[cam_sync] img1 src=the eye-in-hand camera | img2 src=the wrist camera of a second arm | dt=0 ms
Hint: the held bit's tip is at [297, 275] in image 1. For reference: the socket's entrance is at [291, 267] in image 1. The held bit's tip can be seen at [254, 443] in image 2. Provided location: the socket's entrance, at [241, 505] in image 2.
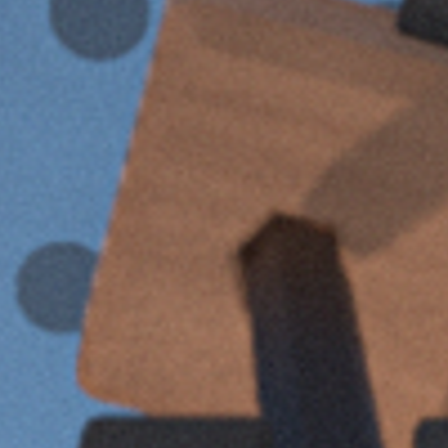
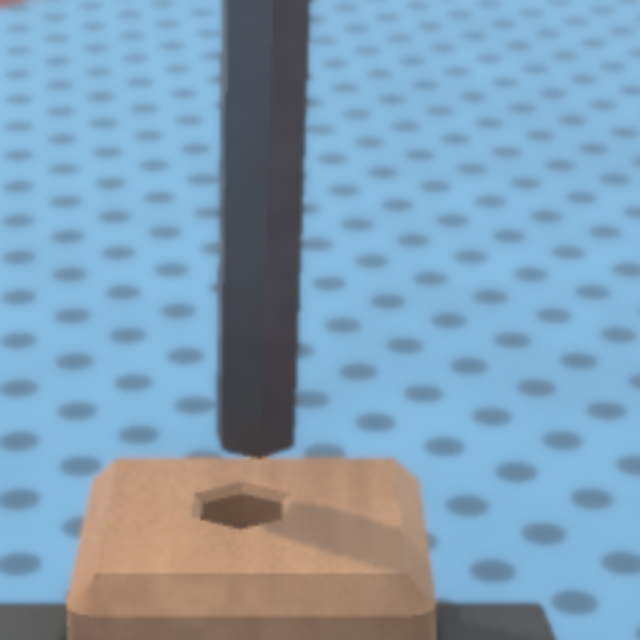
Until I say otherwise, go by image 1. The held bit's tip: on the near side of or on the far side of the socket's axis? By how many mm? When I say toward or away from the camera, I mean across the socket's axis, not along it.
1.1 mm to the near side

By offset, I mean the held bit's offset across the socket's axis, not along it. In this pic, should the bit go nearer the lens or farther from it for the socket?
Farther

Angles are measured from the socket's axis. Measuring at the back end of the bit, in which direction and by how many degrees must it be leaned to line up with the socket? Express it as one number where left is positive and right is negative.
+2°

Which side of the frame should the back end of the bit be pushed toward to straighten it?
Left

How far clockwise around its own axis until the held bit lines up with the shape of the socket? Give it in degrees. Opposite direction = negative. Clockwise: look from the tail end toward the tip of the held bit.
9

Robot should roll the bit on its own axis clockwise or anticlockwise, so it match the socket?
clockwise
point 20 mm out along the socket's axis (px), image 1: [294, 362]
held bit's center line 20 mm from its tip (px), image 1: [311, 366]
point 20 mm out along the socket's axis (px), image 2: [238, 271]
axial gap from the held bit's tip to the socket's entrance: 5.5 mm
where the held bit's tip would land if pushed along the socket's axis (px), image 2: [255, 505]
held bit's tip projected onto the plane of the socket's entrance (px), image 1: [296, 251]

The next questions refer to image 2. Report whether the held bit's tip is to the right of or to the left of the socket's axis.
right

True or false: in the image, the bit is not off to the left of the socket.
True
